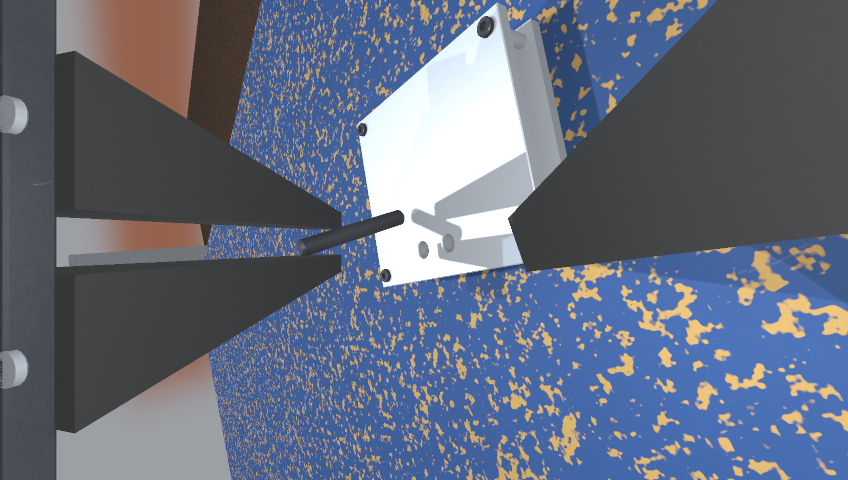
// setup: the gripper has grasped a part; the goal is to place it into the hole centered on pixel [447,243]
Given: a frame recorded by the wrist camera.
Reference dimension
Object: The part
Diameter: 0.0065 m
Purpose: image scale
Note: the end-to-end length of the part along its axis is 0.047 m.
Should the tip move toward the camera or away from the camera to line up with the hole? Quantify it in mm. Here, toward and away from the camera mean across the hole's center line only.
23 mm toward
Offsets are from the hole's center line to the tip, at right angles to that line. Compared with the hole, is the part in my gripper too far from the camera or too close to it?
It's too far from the camera.
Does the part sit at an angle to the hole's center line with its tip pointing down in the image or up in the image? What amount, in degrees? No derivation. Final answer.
13 degrees up
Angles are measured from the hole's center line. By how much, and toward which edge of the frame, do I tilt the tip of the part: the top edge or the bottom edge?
13° toward the bottom edge
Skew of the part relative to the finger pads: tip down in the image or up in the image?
Up
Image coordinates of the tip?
(401, 216)
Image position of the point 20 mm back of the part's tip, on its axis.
(362, 229)
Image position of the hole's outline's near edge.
(454, 243)
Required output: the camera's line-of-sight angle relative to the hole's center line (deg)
48
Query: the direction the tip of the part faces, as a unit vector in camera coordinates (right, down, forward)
[0.75, -0.29, 0.60]
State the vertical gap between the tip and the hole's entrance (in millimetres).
5
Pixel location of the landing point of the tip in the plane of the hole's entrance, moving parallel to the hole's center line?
(410, 216)
